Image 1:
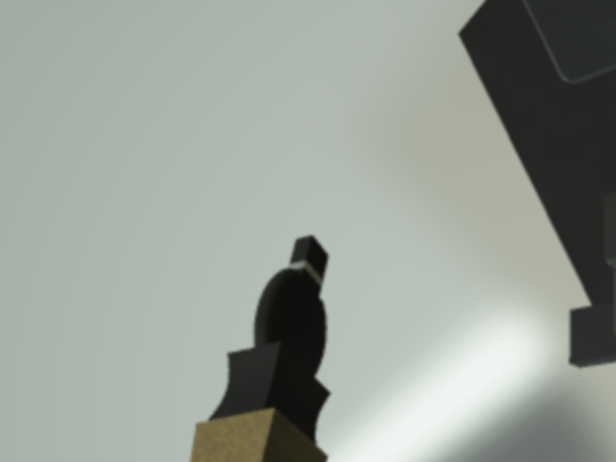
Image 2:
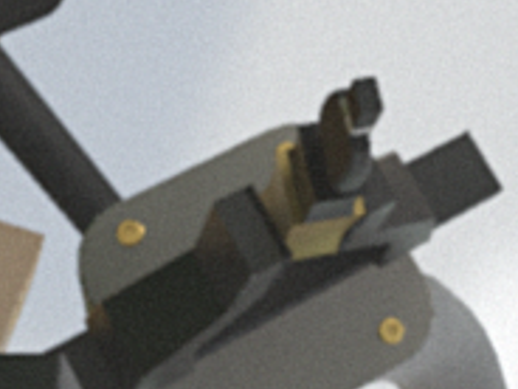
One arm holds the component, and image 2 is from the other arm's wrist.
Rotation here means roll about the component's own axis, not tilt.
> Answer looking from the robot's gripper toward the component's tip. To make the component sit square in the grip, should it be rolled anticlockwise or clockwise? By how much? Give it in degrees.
Clockwise, 17 degrees

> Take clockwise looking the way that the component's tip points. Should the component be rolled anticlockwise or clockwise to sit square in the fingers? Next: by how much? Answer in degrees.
Clockwise, 17 degrees

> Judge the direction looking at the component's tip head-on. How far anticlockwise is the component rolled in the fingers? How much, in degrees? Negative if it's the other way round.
-17
